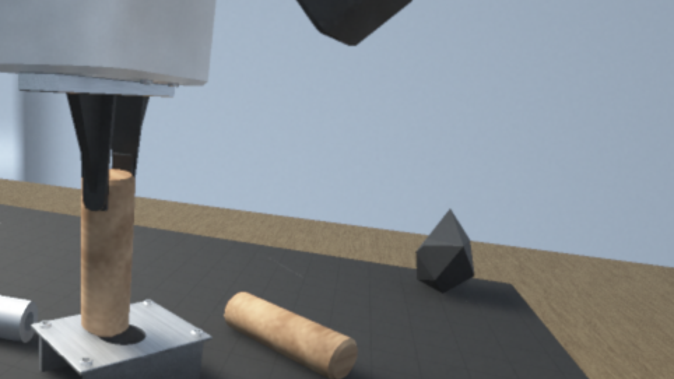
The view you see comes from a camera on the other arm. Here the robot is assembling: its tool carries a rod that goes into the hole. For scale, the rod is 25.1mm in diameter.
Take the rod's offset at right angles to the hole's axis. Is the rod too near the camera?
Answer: No
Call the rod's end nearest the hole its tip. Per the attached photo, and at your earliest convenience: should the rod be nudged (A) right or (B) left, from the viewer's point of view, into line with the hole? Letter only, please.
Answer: A
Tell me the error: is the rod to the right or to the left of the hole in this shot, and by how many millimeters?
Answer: To the left, 9 millimeters
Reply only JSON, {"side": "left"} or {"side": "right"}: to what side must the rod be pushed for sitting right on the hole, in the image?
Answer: {"side": "right"}
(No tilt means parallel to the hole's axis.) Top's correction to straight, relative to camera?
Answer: 4° away from the camera.
